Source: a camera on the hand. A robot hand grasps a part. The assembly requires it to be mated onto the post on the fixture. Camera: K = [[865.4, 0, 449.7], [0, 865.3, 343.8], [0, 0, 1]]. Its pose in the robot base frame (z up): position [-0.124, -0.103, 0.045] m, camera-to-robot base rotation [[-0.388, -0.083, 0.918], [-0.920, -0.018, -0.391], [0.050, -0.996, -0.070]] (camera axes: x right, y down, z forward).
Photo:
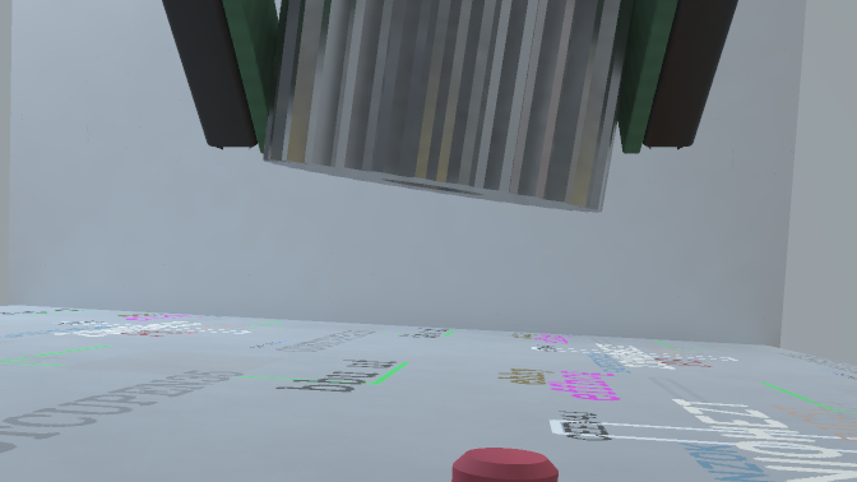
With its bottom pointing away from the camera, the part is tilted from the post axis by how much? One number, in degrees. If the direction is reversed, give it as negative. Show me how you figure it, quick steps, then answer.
Bottom at (433, 187)
10 mm back along its center line: (446, 95)
If it were straight, that would be at (437, 95)
The difference has a component of 1.4 px nearer to the camera
At about 2.03 px/mm, that's 1.4 / 2.03 = 0.7 mm
Its upper end leans asin(0.7 / 10) = 4° that way, so its bottom points further from the camera
Answer: 4
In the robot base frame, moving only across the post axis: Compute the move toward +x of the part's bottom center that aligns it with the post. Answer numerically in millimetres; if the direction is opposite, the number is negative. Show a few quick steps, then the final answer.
Move to the right ≈ 9.3 mm, along [-0.41, -0.91, 0.00]
Move further from the camera ≈ -6.3 mm, along [0.91, -0.41, 0.00]
x: 9.3 × -0.41 + -6.3 × 0.91 = -9.5 mm
Answer: -9.5
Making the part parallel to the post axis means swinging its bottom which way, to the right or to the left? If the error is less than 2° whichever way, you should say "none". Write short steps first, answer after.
Bottom at (433, 187)
10 mm back along its center line: (446, 95)
If it were straight, that would be at (437, 95)
The difference has a component of 9.2 px to the right
At about 9.16 px/mm, that's 9.2 / 9.16 = 1.0 mm
Its upper end leans asin(1.0 / 10) = 6° that way, so its bottom points to the left
Answer: Right
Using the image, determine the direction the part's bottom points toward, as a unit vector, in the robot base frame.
[0.10, 0.06, -0.99]
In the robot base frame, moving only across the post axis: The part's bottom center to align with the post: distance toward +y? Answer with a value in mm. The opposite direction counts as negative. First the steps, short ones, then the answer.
Move to the right ≈ 9.3 mm, along [-0.41, -0.91, 0.00]
Move further from the camera ≈ -6.3 mm, along [0.91, -0.41, 0.00]
y: 9.3 × -0.91 + -6.3 × -0.41 = -5.9 mm
Answer: -5.9
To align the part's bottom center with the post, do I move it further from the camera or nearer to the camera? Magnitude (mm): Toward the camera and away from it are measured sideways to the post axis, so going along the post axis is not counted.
6.3 mm nearer
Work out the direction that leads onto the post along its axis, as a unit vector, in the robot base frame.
[0.00, 0.00, -1.00]
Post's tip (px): (505, 455)
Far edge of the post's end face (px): (504, 447)
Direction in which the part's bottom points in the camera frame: [-0.15, 0.98, 0.14]
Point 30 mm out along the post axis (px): (521, 167)
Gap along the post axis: 28.2 mm
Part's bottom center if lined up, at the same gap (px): (520, 184)
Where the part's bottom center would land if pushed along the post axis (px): (421, 440)
